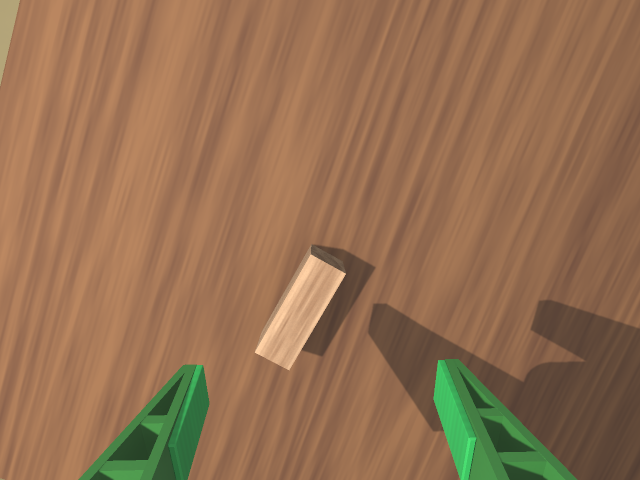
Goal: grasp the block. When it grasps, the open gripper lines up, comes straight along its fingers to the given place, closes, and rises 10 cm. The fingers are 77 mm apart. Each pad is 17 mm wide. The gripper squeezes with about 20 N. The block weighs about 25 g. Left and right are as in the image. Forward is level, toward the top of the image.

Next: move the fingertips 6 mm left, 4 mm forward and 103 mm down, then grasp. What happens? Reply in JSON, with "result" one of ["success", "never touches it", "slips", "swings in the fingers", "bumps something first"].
{"result": "success"}

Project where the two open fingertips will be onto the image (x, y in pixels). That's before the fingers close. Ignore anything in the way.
(241, 287) and (376, 284)

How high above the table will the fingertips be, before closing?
15 mm

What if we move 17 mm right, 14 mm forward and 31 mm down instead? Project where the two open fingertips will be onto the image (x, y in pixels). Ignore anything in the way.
(267, 313) and (458, 309)

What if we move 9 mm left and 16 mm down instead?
(194, 362) and (400, 358)

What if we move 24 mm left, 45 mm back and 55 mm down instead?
(188, 415) and (349, 411)

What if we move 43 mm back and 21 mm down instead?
(224, 458) and (416, 454)

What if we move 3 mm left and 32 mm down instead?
(218, 346) and (406, 342)

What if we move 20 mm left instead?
(147, 384) and (375, 379)

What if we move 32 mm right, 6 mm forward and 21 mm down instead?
(303, 342) and (504, 338)

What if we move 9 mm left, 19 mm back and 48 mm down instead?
(215, 370) and (386, 367)
